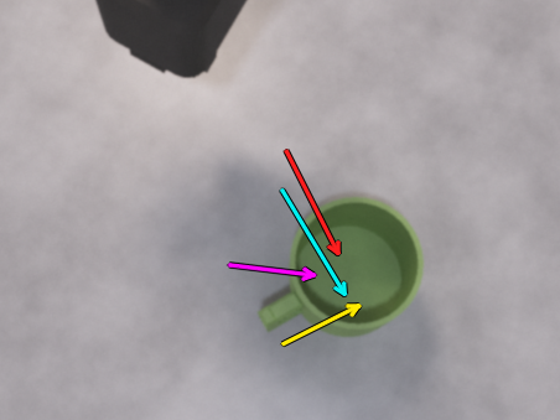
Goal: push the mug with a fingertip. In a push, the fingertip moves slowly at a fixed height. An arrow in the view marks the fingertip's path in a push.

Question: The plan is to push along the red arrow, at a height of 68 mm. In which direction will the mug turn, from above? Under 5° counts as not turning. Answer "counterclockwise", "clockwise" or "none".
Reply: none

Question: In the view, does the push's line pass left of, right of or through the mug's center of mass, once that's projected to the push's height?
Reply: Through it

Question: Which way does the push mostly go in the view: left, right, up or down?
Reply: down
